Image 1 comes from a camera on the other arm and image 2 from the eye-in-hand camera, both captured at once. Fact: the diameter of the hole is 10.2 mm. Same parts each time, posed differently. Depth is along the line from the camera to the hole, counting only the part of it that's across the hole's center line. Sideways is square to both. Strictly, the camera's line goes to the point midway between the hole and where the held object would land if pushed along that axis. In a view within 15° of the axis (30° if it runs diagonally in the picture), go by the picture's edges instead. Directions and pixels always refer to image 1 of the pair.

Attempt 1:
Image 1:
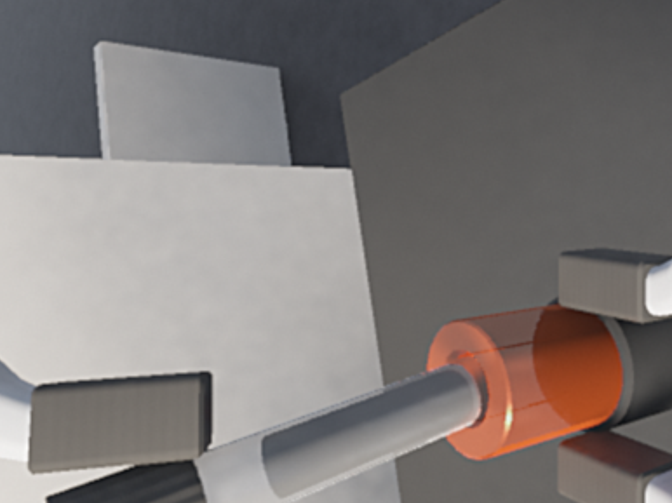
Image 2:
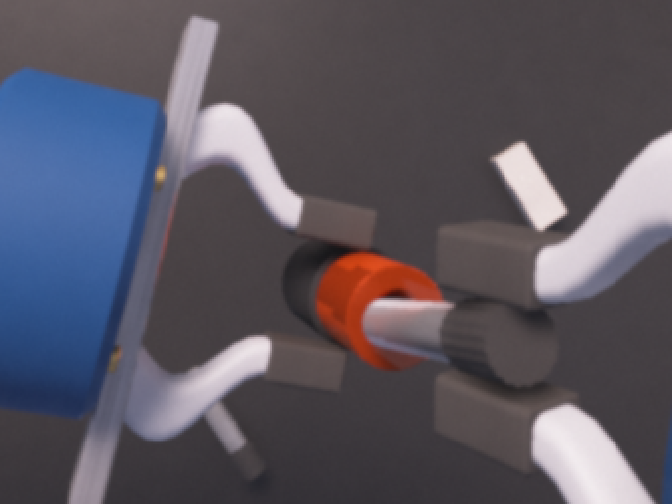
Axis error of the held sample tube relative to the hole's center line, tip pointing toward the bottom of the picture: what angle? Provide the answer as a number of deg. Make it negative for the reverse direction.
-7

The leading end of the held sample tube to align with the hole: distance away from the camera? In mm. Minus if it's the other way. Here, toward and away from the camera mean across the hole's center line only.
4
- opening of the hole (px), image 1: x=464, y=388
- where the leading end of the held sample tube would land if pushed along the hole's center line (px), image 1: x=480, y=388
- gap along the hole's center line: 3 mm

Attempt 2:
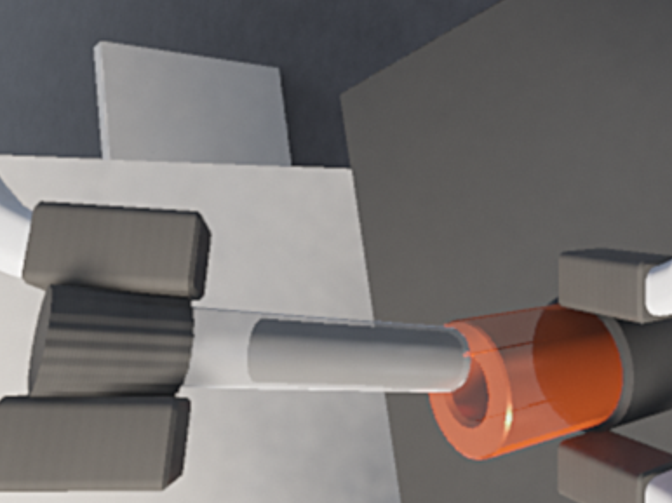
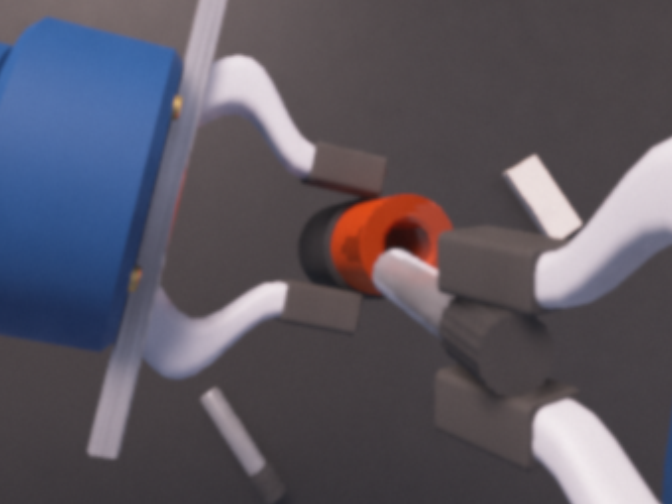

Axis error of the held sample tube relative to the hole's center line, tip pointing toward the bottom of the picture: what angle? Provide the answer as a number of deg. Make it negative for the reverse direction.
11

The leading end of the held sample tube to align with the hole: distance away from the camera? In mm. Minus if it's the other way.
6
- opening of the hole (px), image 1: x=464, y=388
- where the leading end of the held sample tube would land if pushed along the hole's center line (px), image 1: x=480, y=354
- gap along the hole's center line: 5 mm

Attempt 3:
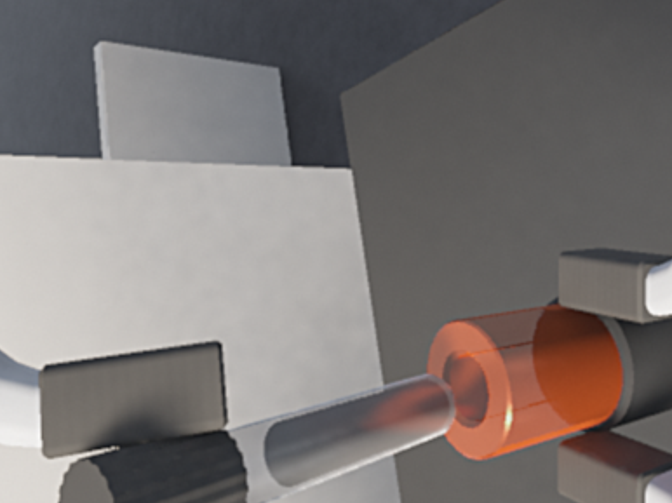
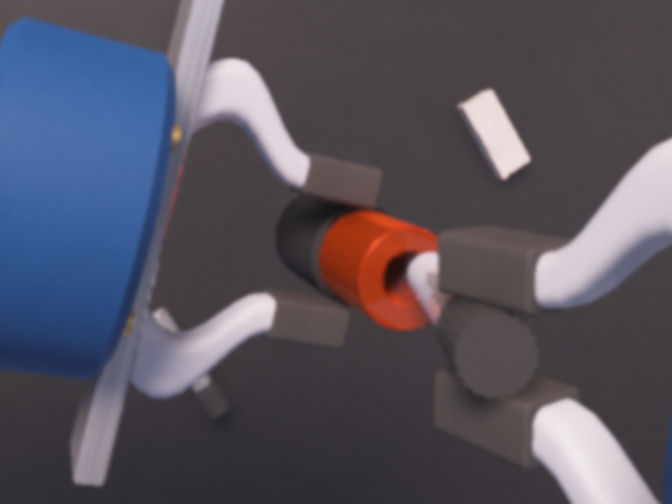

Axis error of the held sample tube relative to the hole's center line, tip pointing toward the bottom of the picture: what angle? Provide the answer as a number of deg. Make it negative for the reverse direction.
-3

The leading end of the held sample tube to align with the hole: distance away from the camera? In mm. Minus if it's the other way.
-3
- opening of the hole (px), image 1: x=464, y=388
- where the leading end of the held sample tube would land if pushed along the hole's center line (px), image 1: x=454, y=398
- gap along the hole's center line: 4 mm

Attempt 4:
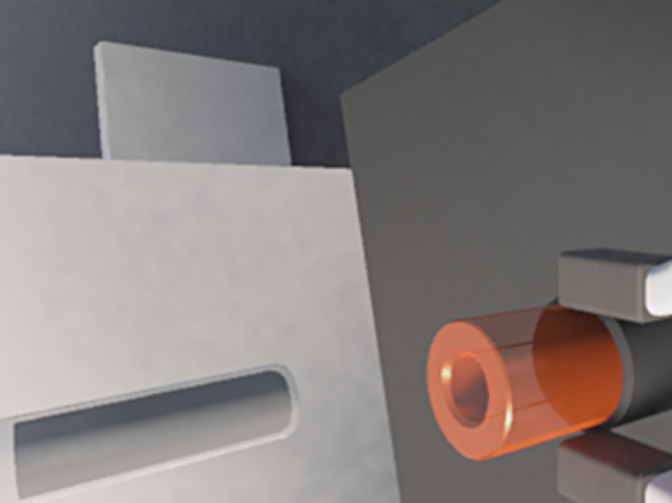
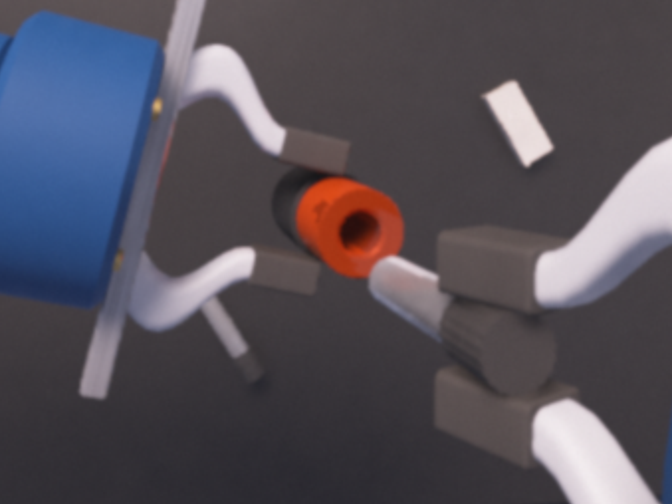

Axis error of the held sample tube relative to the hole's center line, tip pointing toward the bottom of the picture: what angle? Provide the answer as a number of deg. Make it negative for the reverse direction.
-2

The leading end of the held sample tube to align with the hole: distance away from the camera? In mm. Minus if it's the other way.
3
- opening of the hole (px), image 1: x=464, y=388
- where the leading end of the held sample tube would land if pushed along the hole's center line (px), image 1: x=470, y=361
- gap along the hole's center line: 30 mm

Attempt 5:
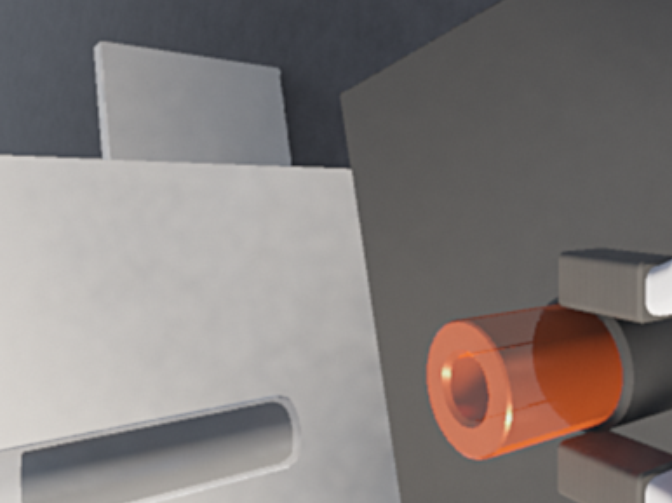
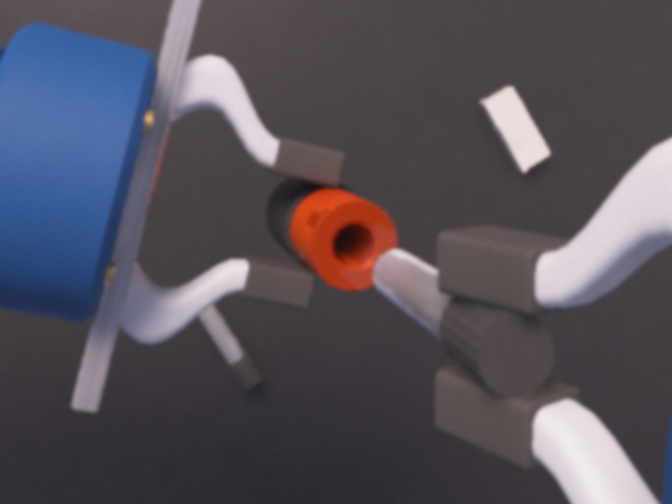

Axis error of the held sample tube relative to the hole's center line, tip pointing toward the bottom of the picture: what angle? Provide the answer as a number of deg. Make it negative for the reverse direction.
0

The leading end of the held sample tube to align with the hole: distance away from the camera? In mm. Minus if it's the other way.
0
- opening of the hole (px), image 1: x=464, y=388
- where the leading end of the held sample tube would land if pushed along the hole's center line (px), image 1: x=464, y=388
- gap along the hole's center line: 29 mm
